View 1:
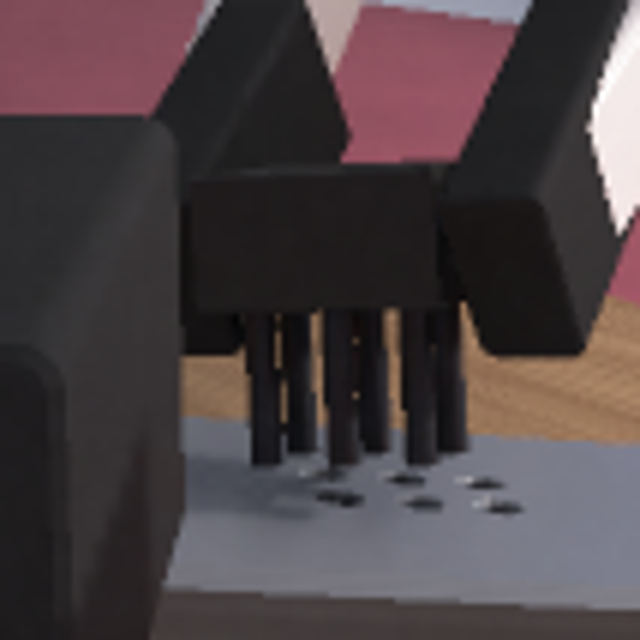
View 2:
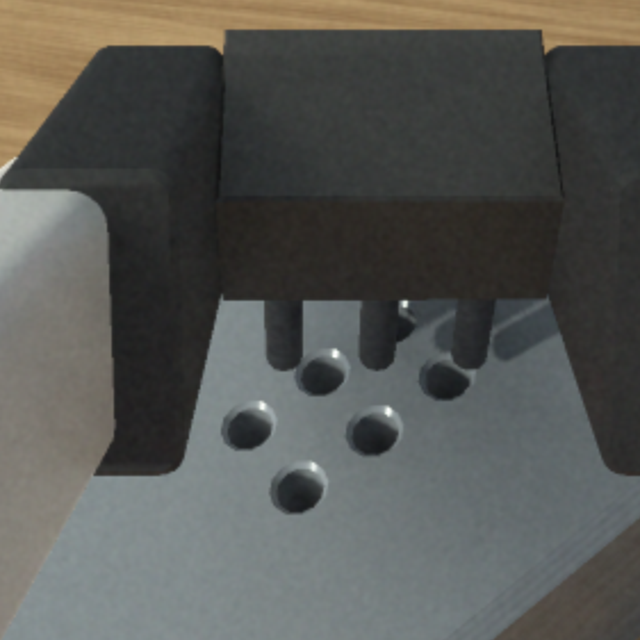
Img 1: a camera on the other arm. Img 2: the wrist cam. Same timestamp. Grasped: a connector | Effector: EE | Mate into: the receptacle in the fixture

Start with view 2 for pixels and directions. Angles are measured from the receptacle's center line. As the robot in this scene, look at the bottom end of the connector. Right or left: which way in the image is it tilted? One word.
left

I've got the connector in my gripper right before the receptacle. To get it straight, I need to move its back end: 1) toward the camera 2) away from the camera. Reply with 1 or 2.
2

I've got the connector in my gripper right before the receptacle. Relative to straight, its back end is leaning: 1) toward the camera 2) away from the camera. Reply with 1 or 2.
1

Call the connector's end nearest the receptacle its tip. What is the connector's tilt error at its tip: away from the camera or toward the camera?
The tip is off by 6° away from the camera.

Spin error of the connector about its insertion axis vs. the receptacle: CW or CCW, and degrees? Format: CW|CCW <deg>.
CW 35

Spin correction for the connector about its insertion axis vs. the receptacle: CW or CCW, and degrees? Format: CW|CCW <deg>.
CCW 35

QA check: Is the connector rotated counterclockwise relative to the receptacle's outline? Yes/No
No

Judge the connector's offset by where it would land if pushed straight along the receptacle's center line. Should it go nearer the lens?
Yes

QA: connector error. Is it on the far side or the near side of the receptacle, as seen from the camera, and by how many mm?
Far side, 4.9 mm

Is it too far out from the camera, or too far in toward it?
Too far out from the camera, 4.9 mm.

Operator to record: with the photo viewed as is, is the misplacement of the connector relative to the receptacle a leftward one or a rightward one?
Rightward

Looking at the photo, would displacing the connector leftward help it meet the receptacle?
Yes

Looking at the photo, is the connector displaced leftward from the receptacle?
No
